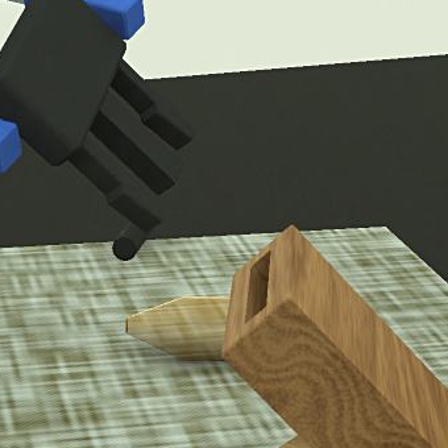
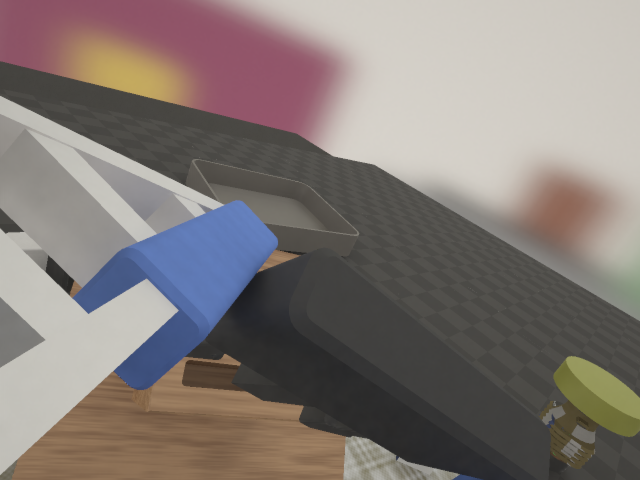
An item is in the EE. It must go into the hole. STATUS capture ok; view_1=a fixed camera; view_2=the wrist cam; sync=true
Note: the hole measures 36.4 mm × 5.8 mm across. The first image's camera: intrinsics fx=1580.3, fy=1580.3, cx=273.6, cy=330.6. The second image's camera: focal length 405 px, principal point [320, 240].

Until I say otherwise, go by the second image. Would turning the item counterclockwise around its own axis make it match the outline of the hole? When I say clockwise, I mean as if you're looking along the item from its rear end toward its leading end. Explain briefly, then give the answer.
Across its leading end, its midline runs from [245, 391] to [259, 363]
Matched to the hole, that would run from [250, 393] to [254, 362]
So it's rolled about 20° clockwise
=> yes
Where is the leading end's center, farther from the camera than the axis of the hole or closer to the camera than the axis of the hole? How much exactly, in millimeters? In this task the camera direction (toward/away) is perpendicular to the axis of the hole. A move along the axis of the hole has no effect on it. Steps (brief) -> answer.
The second image: leading end at [252, 377], hole at [258, 380]
The first image: leading end at [171, 180], hole at [258, 285]
Let g be the gap along the axis, d the offset away from the second image's camera, and s the offset downward in the second image
s ≈ -0.5 mm
In the second image it looks -1.1 mm out along the axis: 0.32 g + 0.95 d + 0.01 s = -1.1
In the first image it looks 27.9 mm out along the axis: 0.98 g - 0.21 d + 0.03 s = 27.9
Solving: g = 26.3 mm, d = -10.0 mm
=> 10.0 mm closer
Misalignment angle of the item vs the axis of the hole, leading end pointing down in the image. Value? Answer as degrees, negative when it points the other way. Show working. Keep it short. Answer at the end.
Leading end at [252, 377]
30 mm back along its center line: [363, 381]
If it were straight, that would be at [329, 377]
The difference has a component of 3.8 px down in the image
At about 8.59 px/mm, that's 3.8 / 8.59 = 0.4 mm
Its rear end leans asin(0.4 / 30) = 1° that way, so its leading end points up in the image
=> -1
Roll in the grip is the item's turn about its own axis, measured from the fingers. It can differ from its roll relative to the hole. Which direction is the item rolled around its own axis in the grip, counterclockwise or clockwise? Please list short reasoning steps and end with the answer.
Across its leading end, its midline runs from [245, 391] to [259, 363]
Square in the fingers, that would run from [243, 389] to [261, 366]
So it's rolled about 16° counterclockwise
=> counterclockwise
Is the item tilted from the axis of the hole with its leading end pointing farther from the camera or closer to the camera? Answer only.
closer
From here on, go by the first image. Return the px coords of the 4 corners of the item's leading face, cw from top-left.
[179, 142], [197, 129], [163, 221], [144, 233]
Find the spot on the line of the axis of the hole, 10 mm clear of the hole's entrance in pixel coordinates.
[224, 250]
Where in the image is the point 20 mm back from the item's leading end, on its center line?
[102, 113]
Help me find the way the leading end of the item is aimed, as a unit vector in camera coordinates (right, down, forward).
[0.67, 0.63, 0.40]
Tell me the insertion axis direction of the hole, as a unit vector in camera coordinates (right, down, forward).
[0.67, 0.70, 0.24]
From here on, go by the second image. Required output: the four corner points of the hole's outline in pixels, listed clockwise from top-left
[186, 359], [324, 375], [322, 398], [180, 385]
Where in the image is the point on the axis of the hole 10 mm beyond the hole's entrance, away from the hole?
[272, 380]
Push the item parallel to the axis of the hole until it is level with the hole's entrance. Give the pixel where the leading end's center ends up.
[218, 377]
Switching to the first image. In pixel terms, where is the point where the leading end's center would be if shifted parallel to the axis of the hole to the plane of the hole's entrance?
[258, 271]
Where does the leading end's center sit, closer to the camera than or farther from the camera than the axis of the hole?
farther
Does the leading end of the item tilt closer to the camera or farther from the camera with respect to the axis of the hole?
farther
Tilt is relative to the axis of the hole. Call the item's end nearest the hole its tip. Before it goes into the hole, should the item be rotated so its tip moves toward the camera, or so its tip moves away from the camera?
It should be rotated so its tip moves toward the camera.
